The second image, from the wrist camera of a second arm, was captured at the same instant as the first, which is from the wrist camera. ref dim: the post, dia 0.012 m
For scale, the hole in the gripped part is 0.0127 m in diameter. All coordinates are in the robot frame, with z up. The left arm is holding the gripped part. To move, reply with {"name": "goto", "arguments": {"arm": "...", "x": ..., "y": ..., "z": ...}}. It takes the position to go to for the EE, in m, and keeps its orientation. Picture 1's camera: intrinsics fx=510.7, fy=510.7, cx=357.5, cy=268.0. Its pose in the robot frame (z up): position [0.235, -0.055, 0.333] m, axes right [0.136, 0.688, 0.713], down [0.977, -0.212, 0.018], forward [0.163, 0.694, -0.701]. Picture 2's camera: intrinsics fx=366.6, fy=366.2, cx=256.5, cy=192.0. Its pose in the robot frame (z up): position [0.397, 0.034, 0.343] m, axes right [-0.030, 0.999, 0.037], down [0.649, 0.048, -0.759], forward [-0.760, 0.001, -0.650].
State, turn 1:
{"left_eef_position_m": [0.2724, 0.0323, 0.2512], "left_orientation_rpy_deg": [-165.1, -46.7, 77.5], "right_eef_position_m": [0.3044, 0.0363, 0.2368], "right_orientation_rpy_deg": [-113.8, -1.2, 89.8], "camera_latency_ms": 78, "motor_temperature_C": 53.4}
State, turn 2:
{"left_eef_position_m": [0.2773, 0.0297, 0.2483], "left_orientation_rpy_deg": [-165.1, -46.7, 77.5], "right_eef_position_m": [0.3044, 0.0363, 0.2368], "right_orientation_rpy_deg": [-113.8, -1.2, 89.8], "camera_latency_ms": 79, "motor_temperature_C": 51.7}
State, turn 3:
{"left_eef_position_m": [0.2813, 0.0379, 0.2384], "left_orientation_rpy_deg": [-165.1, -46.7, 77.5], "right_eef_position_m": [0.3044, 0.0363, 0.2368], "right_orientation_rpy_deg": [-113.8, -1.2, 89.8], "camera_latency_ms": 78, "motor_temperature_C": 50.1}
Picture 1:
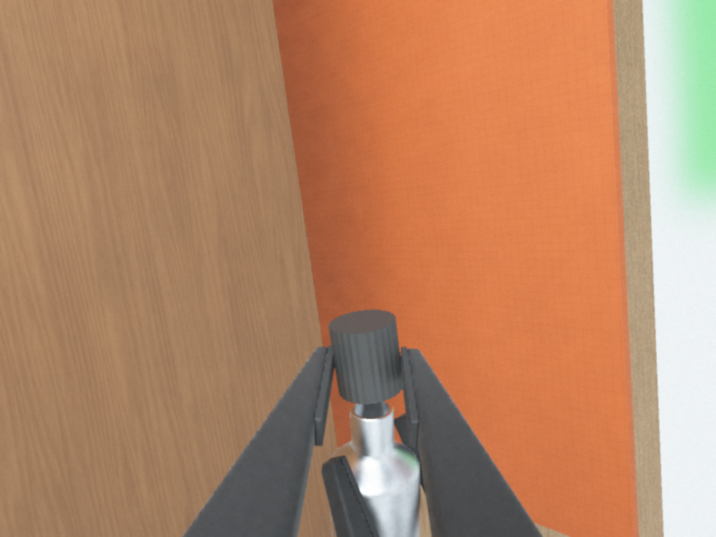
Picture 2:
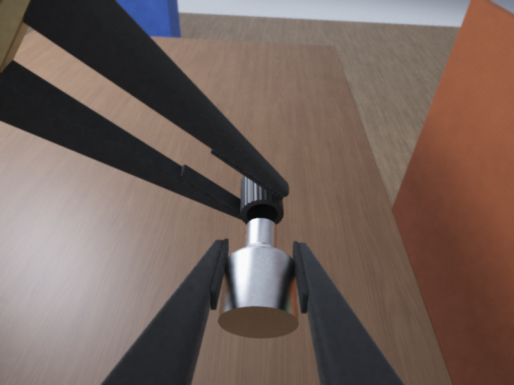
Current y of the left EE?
0.0379 m

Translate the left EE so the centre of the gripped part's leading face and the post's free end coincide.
{"name": "goto", "arguments": {"arm": "left", "x": 0.2874, "y": 0.0378, "z": 0.2376}}
